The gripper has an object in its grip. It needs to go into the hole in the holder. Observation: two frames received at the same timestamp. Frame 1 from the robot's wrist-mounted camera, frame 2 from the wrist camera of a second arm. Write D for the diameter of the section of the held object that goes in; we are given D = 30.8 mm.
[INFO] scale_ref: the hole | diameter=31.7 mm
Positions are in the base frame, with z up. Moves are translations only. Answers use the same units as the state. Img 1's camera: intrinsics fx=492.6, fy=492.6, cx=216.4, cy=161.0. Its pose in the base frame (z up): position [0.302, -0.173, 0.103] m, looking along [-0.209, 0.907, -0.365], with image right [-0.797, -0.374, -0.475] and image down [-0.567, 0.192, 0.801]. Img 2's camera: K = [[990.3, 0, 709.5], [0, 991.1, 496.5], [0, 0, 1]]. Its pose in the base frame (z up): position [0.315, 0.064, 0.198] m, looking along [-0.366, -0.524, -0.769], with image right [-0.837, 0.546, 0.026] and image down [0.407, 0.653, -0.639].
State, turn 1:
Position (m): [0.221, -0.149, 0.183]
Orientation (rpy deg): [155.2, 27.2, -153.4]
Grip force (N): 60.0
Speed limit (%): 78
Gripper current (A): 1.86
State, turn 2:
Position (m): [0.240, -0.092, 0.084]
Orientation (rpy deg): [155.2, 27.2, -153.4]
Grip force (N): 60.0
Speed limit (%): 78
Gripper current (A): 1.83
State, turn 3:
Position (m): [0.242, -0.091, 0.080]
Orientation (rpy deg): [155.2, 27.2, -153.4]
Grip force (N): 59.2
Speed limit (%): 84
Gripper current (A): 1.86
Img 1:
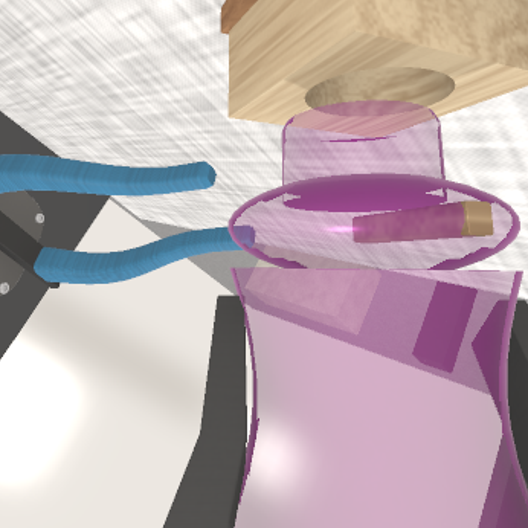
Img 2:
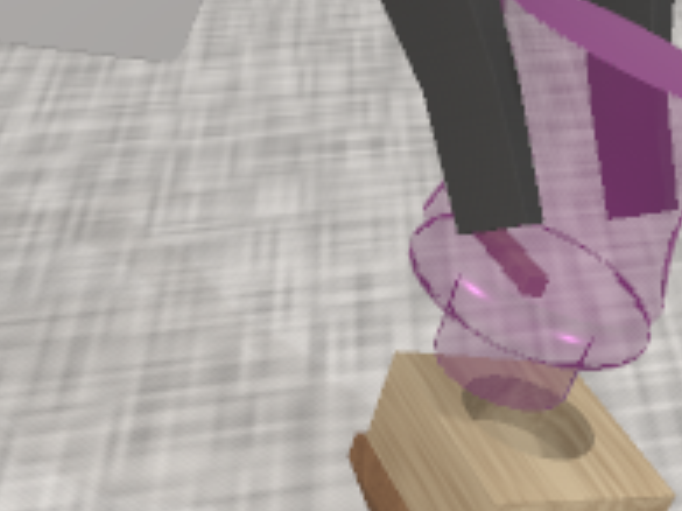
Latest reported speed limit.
84%
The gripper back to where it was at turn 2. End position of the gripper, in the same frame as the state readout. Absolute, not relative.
[0.240, -0.092, 0.084]
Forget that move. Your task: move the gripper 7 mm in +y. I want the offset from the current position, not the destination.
[0.000, 0.007, 0.000]
